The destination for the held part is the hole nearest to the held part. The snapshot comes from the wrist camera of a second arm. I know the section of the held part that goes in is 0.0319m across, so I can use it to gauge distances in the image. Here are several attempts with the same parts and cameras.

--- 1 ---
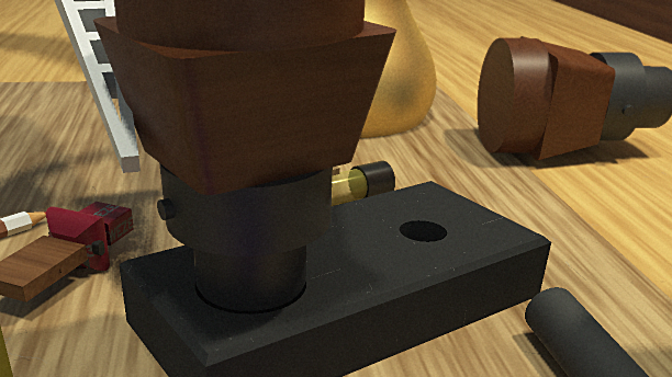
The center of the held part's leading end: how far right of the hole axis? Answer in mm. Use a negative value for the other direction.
0.2
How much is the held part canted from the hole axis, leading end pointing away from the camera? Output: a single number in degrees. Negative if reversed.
0
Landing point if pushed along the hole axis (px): [251, 283]
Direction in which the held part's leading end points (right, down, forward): [-0.01, 0.86, 0.51]
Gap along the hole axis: 0.3 mm

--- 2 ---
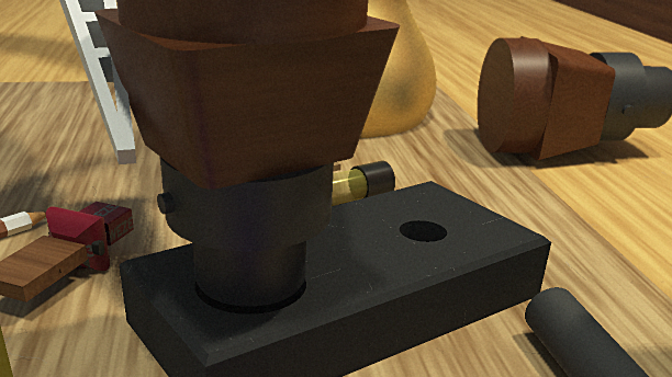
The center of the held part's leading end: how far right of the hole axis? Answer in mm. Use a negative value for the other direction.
0.0
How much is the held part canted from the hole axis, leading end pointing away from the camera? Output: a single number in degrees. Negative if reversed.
0
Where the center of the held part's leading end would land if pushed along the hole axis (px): [250, 283]
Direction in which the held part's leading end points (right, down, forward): [-0.02, 0.86, 0.51]
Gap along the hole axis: 1.8 mm

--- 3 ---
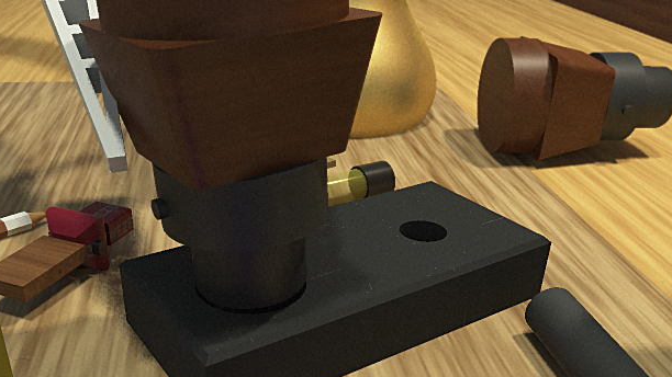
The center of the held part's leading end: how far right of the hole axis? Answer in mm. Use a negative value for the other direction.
0.4
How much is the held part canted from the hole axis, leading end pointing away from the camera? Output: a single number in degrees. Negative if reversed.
-2
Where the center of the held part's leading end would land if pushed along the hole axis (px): [252, 287]
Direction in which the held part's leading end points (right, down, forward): [0.04, 0.87, 0.49]
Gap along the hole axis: 2.1 mm

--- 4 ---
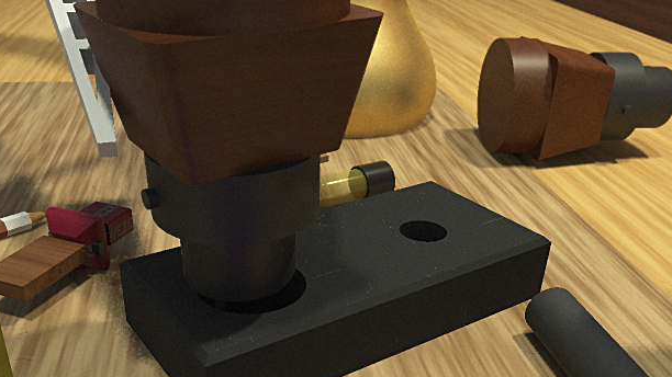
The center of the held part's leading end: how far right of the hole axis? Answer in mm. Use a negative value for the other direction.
-3.1
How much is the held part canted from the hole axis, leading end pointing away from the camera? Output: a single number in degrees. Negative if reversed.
1
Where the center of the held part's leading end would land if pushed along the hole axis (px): [240, 285]
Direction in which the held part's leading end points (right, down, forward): [-0.01, 0.85, 0.53]
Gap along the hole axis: 4.3 mm

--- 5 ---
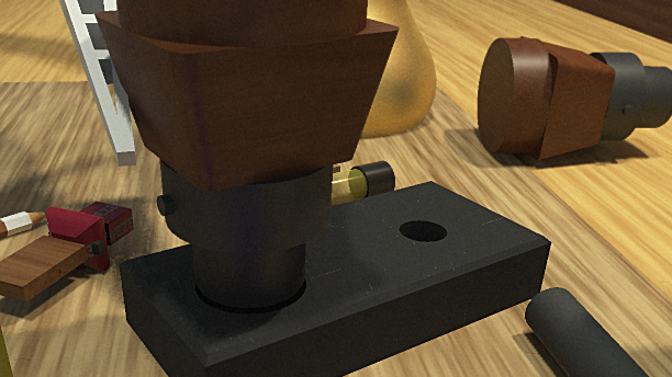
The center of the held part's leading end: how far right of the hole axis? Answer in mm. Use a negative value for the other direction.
-0.2
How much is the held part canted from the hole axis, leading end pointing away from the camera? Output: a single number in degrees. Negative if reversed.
0
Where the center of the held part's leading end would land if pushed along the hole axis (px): [250, 283]
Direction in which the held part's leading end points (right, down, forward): [-0.03, 0.86, 0.51]
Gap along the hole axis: 1.3 mm

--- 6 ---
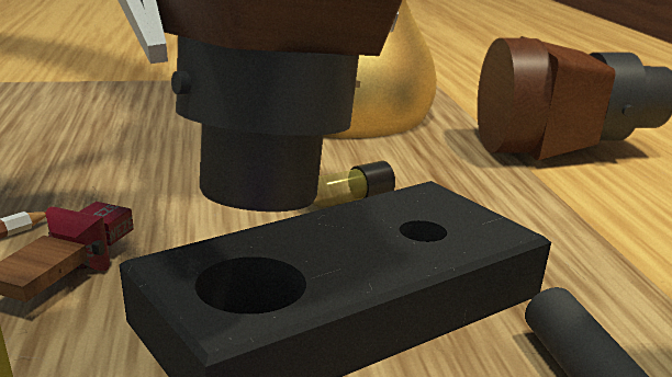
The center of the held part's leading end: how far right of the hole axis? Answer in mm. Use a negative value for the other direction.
2.5
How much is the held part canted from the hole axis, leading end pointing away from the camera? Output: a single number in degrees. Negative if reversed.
-8
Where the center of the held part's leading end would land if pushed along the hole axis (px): [259, 282]
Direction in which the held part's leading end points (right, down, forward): [-0.10, 0.92, 0.38]
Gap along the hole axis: 28.0 mm

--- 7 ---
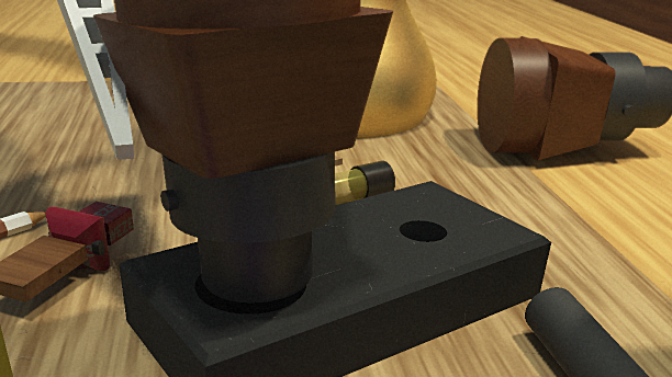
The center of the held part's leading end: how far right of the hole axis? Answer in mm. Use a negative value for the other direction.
2.0
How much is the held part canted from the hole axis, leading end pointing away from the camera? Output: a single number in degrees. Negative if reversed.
-4
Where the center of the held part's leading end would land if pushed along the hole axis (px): [257, 284]
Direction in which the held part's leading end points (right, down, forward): [0.02, 0.89, 0.46]
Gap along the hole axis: 2.6 mm
